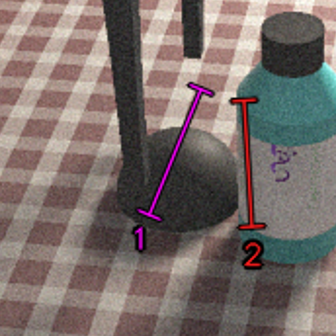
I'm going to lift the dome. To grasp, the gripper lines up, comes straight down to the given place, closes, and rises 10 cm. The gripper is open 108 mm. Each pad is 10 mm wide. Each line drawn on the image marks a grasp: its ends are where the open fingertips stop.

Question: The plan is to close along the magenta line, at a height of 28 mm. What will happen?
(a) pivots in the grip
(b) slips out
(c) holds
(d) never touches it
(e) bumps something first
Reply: b
